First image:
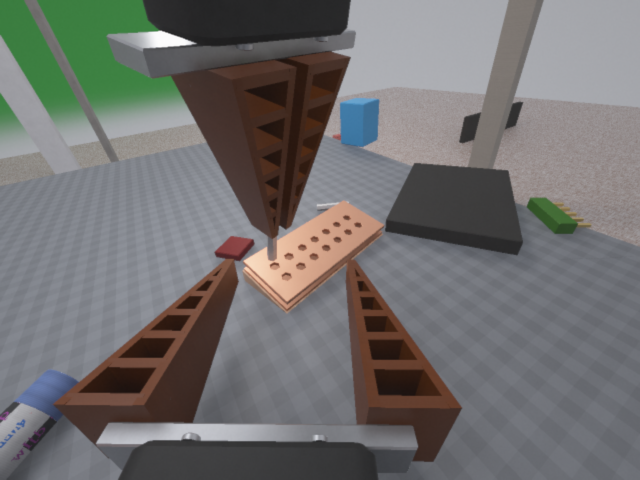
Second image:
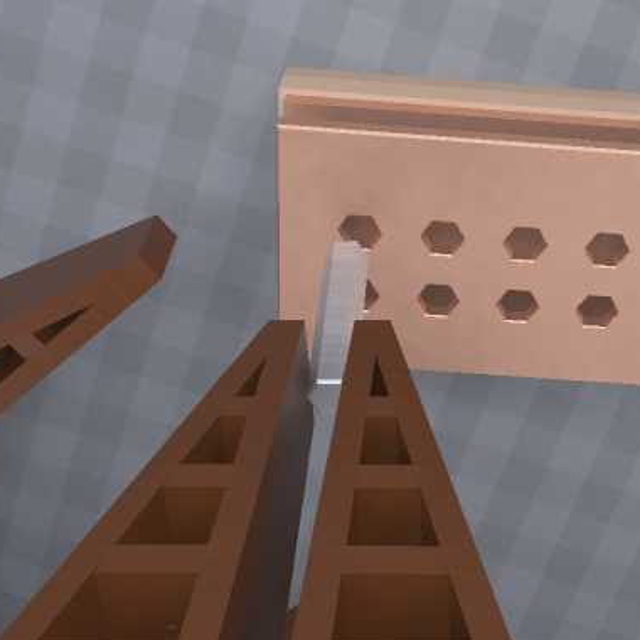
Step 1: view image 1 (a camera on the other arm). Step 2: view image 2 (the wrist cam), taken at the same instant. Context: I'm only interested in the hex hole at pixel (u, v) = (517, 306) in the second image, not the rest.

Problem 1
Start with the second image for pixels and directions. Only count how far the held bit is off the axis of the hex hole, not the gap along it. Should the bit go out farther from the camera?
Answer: Yes

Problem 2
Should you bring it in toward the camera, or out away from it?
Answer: Out away from it

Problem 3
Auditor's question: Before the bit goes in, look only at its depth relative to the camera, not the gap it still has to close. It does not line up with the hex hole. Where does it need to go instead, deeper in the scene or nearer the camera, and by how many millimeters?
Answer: Deeper in the scene, 12.4 mm

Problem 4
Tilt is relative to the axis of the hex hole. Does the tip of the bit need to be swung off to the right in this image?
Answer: Yes.

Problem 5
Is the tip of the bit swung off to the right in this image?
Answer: No.

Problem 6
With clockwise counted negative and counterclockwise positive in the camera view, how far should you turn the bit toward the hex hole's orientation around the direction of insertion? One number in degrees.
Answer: -5°

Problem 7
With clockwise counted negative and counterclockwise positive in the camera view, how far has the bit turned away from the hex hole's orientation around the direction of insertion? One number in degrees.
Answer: +5°

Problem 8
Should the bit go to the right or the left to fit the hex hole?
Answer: It should go to the right.

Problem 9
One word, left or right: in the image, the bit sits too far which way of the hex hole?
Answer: left

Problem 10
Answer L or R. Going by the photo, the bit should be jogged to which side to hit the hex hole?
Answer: R
